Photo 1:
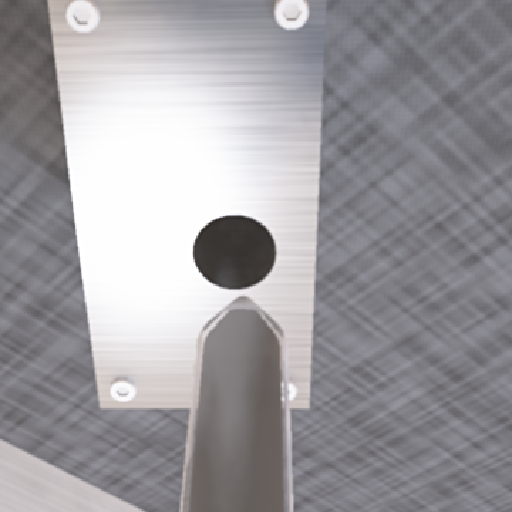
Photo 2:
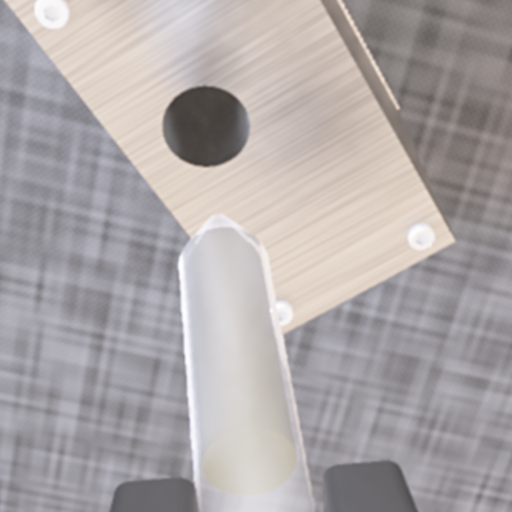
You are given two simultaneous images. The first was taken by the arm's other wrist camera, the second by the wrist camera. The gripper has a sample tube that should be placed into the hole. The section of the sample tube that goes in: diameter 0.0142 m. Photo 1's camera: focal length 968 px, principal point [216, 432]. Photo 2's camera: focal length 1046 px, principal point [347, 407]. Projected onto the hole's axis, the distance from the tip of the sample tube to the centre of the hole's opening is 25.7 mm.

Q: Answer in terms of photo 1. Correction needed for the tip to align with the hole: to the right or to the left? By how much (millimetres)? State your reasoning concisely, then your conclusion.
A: Tip at [243, 304], hole at [234, 253]
Gap along the axis ≈ 25.7 mm
Pushed straight in, it lands at [245, 232]
Its miss has a component of 10.5 px to the right
Scale that way ≈ 5.34 px/mm
Offset = 10.5 / 5.34 = 2.0 mm
Answer: 2.0 mm left
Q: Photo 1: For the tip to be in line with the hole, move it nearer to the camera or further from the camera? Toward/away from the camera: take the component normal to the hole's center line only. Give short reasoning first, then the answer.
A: Photo 1: tip at [243, 304], hole at [234, 253]
Photo 2: tip at [218, 223], hole at [206, 127]
Let g be the gap along the axis, d the offset away from photo 1's camera, and s the offset to the right in photo 1
s ≈ 2.0 mm
In photo 1 it looks 8.3 mm out along the axis: 0.48 g + 0.88 d - 0.01 s = 8.3
In photo 2 it looks 15.7 mm out along the axis: 0.44 g - 0.82 d + 0.36 s = 15.7
Solving: g = 25.6 mm, d = -4.5 mm
Answer: further
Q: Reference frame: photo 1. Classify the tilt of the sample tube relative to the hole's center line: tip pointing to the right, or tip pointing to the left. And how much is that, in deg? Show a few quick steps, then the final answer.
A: Tip at [243, 304]
30 mm back along its center line: [239, 416]
If it were straight, that would be at [239, 416]
The difference has a component of 0.0 px to the right
At about 7.09 px/mm, that's 0.0 / 7.09 = 0.0 mm
Its rear end leans asin(0.0 / 30) = 0° that way
Answer: 0°
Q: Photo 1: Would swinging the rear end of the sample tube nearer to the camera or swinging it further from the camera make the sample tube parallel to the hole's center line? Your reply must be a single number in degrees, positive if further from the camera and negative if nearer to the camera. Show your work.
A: If it were straight, the sample tube would be seen about 31° from end-on
It's seen about 31° from end-on
Its rear end leans 31 - 31 = 0°
Answer: 0
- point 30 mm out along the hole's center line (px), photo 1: [229, 341]
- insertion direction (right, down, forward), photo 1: [0.04, -0.63, 0.78]
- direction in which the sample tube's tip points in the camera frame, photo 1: [0.04, -0.63, 0.78]
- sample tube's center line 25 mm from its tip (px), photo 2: [230, 310]
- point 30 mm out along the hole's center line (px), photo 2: [217, 211]
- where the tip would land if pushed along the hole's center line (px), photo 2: [209, 151]
